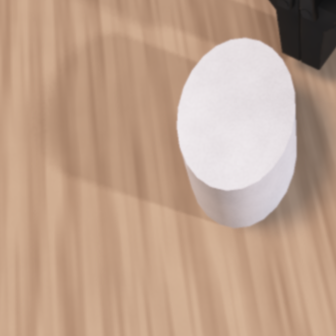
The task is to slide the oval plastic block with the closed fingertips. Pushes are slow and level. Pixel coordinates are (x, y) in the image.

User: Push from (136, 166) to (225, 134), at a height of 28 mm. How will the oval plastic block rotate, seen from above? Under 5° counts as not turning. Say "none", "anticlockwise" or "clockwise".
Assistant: anticlockwise

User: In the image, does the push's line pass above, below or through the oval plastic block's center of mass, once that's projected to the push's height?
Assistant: Below it

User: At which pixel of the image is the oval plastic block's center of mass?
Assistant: (240, 131)

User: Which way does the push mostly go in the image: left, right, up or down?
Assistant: right
